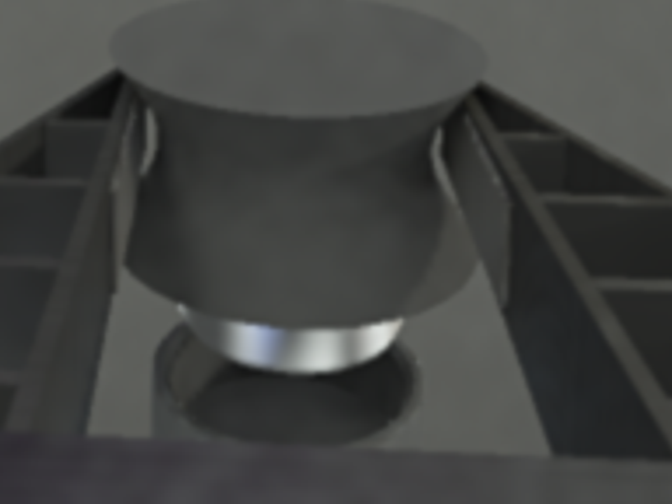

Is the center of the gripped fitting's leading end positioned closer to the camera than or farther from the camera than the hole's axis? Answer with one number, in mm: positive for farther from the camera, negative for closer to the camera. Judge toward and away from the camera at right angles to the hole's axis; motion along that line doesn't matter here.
0.0
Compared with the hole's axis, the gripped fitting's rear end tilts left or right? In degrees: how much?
0 degrees
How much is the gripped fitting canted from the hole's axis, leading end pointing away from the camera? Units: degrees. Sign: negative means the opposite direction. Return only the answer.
0
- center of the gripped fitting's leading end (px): (289, 308)
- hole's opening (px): (286, 367)
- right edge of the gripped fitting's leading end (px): (396, 315)
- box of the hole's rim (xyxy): [169, 303, 406, 444]
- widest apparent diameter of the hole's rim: 238 px
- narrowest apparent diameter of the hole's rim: 138 px
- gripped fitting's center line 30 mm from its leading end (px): (294, 94)
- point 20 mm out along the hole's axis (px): (289, 227)
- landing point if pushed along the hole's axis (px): (288, 367)
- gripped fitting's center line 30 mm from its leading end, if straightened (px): (293, 93)
